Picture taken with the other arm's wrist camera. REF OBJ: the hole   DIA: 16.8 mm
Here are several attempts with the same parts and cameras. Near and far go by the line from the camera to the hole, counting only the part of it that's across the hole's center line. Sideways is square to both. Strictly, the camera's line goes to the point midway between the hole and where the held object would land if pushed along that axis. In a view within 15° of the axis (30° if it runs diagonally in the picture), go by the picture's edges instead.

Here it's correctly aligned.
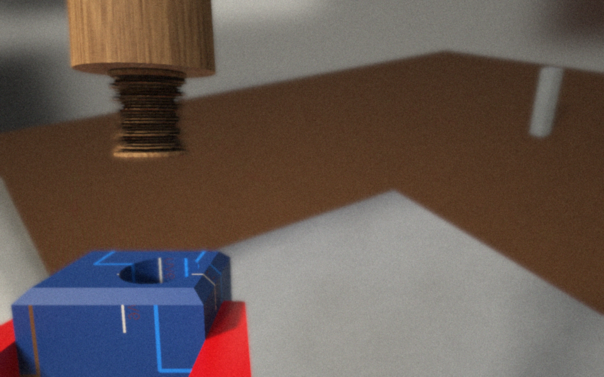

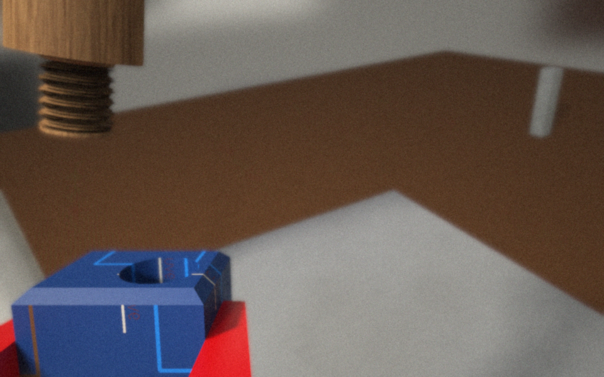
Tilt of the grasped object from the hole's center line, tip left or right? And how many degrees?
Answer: left, 5°
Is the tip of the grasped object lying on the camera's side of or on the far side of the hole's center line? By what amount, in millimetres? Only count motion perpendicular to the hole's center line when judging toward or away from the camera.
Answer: far side, 19 mm
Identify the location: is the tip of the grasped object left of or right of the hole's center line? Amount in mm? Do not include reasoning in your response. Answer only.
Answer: left, 15 mm
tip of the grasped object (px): (77, 132)
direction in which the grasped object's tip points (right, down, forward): [-0.16, 0.95, 0.28]

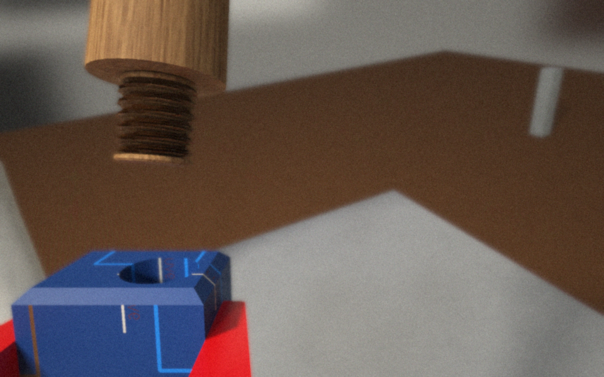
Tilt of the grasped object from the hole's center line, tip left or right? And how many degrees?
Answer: left, 7°
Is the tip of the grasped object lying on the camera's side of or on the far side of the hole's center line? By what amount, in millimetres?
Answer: camera's side, 3 mm
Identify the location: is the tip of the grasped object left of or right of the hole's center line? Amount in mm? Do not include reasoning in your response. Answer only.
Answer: 0 mm
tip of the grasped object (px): (154, 163)
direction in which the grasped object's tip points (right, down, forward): [-0.06, 1.00, -0.01]

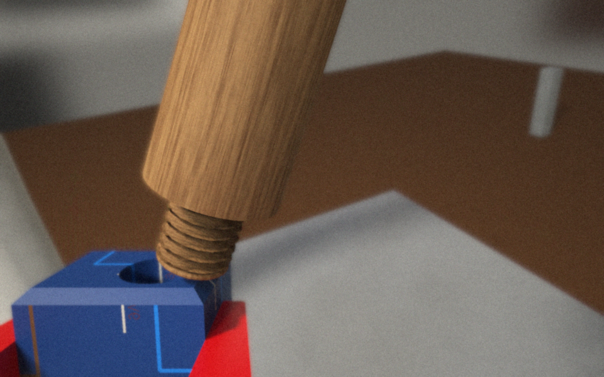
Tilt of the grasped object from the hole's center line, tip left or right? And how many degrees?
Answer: left, 16°
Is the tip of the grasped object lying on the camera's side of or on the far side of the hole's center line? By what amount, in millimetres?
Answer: camera's side, 6 mm
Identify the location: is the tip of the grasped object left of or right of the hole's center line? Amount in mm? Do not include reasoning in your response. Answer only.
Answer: right, 7 mm
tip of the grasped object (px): (192, 260)
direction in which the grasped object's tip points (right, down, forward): [-0.33, 0.89, 0.30]

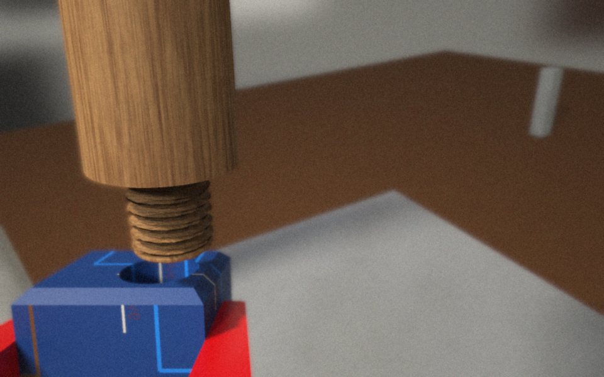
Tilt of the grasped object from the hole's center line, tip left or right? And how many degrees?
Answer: right, 3°
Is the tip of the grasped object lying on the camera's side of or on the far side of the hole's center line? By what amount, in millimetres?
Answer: camera's side, 9 mm
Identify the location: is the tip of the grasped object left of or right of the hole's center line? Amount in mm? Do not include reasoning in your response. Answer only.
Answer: right, 3 mm
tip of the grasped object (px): (174, 244)
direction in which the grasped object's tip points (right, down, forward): [-0.02, 0.93, 0.35]

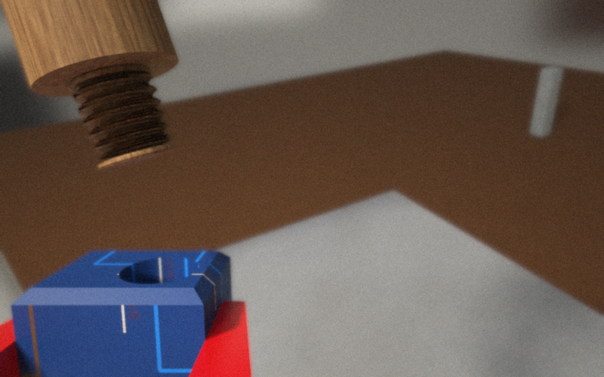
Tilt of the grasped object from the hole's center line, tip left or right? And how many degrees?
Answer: right, 15°
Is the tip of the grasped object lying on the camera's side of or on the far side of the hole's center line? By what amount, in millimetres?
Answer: camera's side, 3 mm
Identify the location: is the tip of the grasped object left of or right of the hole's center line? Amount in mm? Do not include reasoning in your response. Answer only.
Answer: left, 3 mm
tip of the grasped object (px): (139, 159)
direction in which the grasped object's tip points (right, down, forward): [0.28, 0.95, 0.13]
